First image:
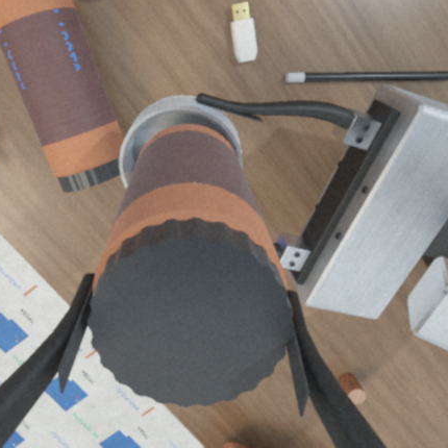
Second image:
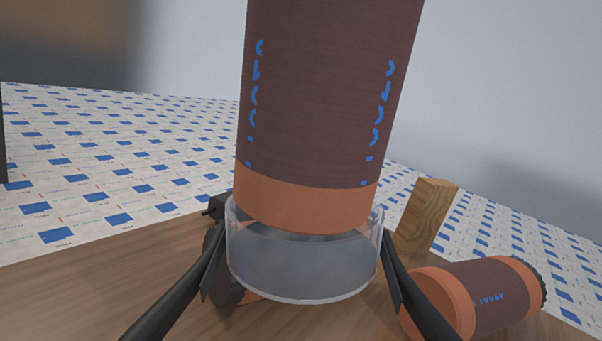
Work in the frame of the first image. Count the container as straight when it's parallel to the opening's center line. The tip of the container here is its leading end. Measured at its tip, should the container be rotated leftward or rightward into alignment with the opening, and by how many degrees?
Rightward, 2°
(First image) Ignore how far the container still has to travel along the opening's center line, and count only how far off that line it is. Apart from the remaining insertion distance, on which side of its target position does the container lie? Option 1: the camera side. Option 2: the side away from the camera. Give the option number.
2
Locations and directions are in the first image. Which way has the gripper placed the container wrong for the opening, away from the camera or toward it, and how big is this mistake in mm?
Away from the camera, 2.4 mm.
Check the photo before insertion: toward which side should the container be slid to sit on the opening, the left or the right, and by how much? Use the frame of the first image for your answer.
The left, 4.6 mm
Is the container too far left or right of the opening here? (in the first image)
right
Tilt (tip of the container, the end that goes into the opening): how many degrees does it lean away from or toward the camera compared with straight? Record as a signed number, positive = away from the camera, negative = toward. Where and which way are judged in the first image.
6°
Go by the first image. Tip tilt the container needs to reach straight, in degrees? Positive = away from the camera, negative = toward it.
-6°
